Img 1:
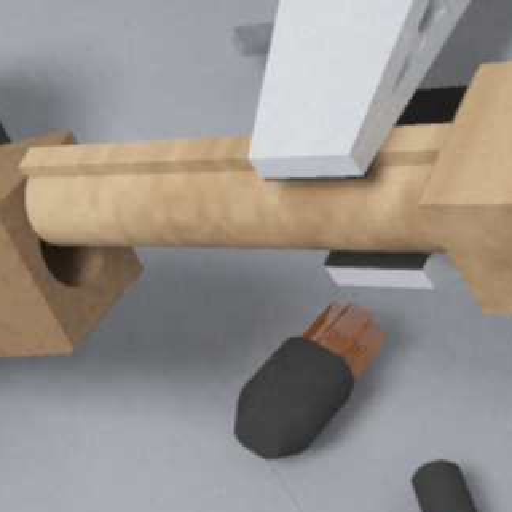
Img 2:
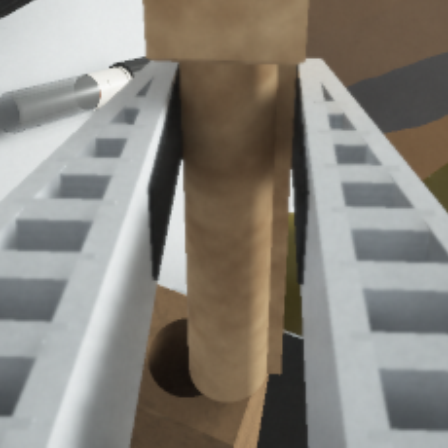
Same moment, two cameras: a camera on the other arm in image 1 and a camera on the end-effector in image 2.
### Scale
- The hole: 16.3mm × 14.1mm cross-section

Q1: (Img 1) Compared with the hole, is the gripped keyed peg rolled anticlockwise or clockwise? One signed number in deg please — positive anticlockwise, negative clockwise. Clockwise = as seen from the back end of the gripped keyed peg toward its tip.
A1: 18
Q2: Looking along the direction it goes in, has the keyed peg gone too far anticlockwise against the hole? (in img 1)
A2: Yes
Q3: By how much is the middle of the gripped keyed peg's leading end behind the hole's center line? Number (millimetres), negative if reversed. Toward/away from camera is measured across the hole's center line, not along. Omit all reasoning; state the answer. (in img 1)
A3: -3.6
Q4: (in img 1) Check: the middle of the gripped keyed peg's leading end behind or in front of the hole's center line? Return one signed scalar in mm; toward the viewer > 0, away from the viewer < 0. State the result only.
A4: 3.6
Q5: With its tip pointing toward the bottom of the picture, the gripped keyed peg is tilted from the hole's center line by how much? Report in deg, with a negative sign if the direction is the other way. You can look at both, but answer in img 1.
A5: -7
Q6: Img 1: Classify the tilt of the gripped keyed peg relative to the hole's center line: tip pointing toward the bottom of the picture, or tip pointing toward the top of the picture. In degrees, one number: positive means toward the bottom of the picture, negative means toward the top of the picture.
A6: -7
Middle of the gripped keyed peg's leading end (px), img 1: [57, 197]
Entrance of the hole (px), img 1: [72, 240]
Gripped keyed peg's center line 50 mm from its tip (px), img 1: [357, 192]
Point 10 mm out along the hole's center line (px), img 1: [122, 232]
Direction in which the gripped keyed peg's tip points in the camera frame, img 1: [-0.68, -0.09, 0.73]
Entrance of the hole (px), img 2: [188, 355]
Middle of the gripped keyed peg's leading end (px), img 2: [228, 364]
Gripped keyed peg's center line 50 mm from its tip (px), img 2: [229, 121]
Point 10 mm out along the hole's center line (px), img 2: [190, 320]
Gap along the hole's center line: 1.8 mm
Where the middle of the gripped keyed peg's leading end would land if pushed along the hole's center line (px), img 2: [227, 370]
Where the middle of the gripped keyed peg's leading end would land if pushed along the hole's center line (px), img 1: [48, 199]
